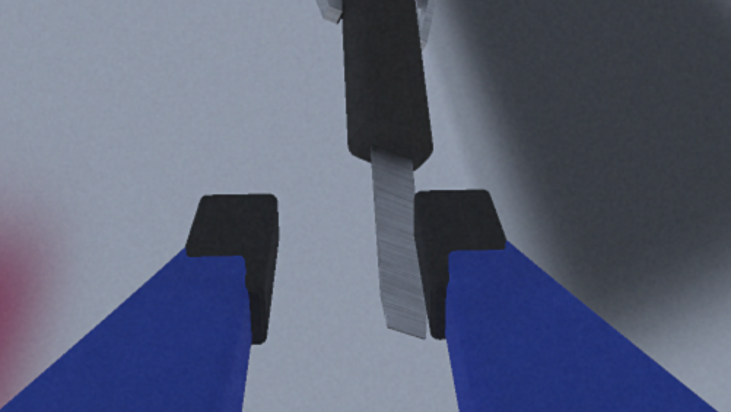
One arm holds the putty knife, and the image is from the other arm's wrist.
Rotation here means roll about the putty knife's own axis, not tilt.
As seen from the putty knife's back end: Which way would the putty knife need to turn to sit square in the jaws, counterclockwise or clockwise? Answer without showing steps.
clockwise
